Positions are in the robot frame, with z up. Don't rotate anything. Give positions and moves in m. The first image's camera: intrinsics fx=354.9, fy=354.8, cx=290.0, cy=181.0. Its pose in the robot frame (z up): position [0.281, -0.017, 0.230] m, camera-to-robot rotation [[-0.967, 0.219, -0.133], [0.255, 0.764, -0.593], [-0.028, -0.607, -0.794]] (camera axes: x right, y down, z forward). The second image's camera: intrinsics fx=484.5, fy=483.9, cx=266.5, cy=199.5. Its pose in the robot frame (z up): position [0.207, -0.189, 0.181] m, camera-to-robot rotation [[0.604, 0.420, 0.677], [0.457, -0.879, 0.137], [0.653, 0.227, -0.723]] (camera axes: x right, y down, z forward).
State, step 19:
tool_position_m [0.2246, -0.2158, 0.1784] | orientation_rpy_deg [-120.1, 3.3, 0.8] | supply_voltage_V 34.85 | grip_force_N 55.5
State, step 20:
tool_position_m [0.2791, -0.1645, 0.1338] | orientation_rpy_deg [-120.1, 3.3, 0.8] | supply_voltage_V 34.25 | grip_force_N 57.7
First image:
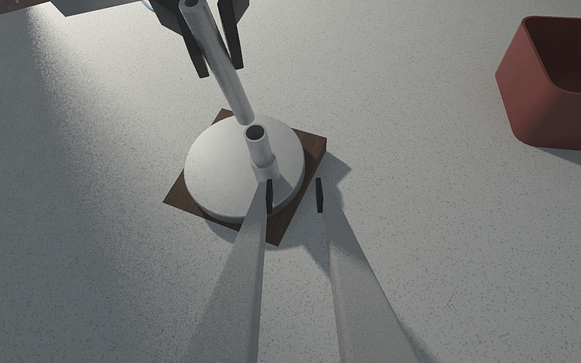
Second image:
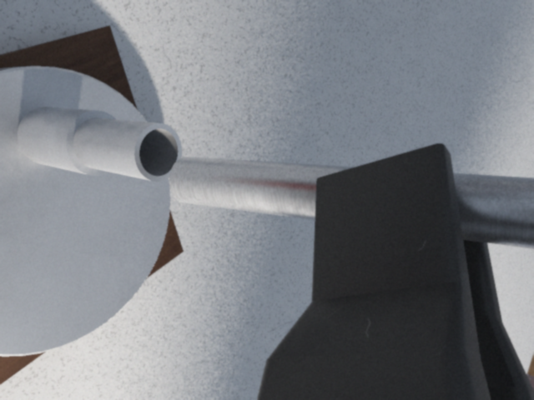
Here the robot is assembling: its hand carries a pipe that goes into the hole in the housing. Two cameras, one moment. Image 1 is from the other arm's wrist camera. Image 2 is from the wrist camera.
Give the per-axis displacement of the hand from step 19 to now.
[0.0545, 0.0513, -0.0446]
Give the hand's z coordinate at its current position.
0.1338
